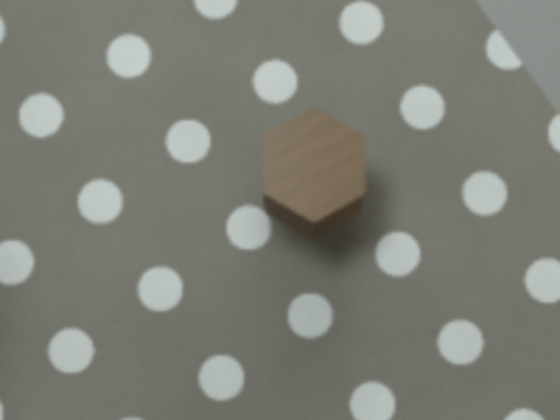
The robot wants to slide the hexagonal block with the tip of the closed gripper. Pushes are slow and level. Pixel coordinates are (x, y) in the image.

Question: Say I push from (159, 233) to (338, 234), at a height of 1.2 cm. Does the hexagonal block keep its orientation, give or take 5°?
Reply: No
